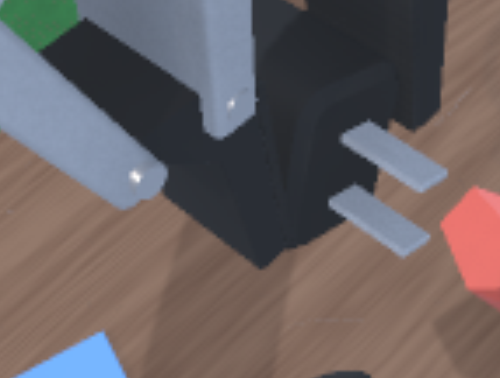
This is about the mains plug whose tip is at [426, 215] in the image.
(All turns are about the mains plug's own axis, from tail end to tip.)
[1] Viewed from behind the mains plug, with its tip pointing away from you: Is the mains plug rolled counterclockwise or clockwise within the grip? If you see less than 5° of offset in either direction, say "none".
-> Counterclockwise

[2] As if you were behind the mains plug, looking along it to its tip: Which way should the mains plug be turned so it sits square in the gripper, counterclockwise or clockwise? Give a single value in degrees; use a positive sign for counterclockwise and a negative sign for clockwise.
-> -19

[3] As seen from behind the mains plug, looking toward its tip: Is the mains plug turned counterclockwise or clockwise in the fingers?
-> Counterclockwise

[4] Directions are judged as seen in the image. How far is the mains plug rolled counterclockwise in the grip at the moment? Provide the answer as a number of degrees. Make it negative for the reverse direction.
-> -19
